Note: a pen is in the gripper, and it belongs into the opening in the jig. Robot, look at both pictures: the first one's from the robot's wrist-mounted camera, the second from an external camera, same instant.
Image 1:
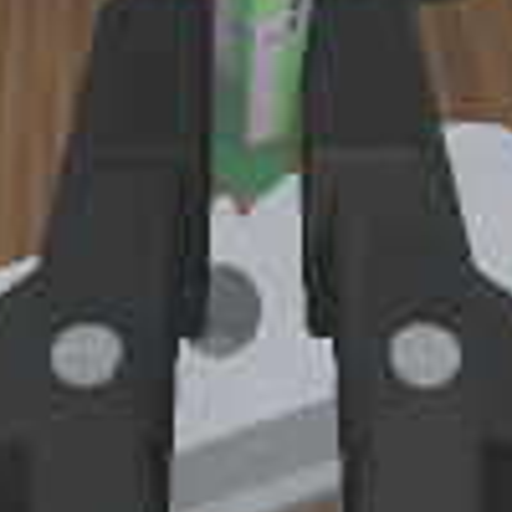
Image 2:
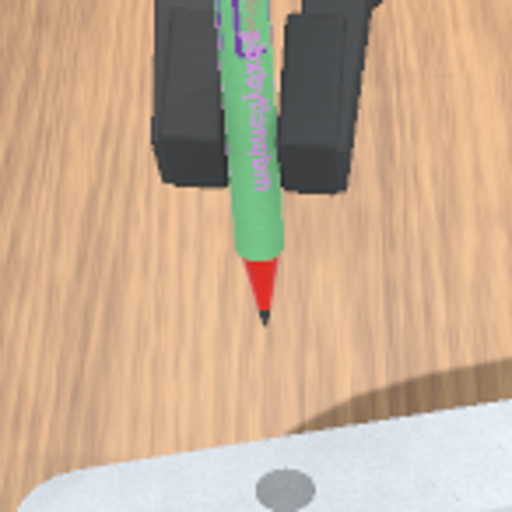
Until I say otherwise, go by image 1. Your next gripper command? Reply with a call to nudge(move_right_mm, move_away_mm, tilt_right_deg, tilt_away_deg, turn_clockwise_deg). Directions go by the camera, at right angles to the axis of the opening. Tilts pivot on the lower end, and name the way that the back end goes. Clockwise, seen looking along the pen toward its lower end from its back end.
nudge(-2.9, 1.2, -2, 0, 0)
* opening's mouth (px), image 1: (219, 309)
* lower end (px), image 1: (241, 214)
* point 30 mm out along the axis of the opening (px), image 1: (214, 224)
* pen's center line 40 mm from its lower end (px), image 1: (258, 57)
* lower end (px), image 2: (265, 325)
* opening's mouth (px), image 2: (285, 490)
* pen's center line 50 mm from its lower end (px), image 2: (246, 59)
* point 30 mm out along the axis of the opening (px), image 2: (283, 360)
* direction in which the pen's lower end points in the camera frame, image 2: [-0.01, 0.74, 0.67]
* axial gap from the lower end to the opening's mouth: 36 mm
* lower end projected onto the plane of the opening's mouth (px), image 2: (268, 485)
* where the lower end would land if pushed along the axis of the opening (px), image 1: (243, 319)

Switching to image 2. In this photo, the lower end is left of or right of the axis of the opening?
left

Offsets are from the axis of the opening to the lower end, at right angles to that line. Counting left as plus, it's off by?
3 mm
